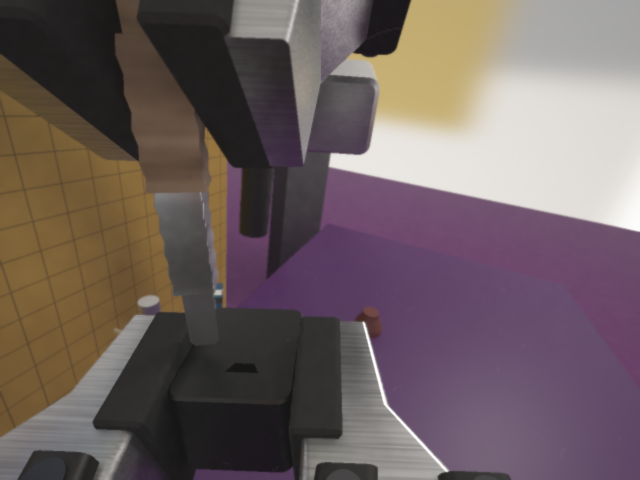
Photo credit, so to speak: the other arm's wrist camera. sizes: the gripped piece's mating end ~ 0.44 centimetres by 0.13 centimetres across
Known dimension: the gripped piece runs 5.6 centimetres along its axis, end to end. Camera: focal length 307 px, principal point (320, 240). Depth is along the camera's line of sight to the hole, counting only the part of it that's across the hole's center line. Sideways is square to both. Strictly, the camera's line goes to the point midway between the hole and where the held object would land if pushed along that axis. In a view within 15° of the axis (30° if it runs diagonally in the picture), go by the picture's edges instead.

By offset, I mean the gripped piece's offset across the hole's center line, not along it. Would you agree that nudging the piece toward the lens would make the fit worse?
No
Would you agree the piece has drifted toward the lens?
No
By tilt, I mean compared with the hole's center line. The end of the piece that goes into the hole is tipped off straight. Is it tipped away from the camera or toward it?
away
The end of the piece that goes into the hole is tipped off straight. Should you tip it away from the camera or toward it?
toward
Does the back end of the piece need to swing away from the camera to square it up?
Yes
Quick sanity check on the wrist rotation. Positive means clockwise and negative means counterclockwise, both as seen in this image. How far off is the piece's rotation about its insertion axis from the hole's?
-14°
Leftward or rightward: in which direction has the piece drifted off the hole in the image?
Leftward
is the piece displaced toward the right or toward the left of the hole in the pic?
toward the left
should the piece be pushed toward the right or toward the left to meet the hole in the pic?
toward the right
